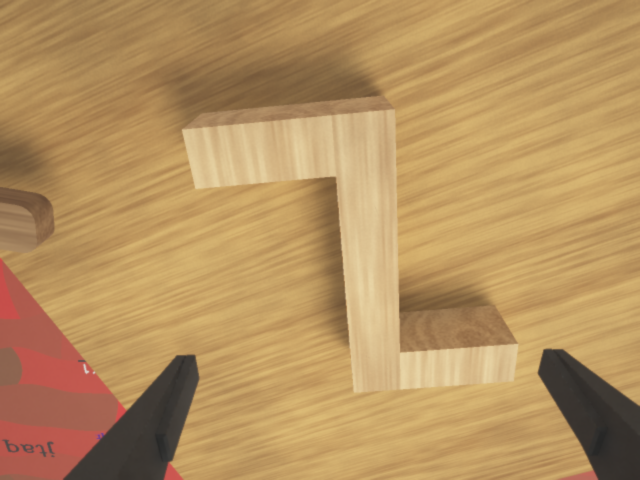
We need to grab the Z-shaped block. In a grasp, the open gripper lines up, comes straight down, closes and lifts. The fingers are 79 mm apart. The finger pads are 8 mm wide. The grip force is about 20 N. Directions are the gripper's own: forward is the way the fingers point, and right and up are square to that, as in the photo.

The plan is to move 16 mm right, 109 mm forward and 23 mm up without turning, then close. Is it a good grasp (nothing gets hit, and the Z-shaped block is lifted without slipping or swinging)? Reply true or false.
false

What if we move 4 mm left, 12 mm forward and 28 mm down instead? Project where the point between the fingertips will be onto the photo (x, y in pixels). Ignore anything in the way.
(348, 410)

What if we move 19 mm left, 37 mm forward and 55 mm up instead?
(284, 92)

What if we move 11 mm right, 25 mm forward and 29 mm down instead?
(392, 380)

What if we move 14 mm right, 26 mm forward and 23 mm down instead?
(404, 362)

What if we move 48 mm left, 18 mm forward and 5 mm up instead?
(181, 305)

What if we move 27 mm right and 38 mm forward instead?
(444, 275)
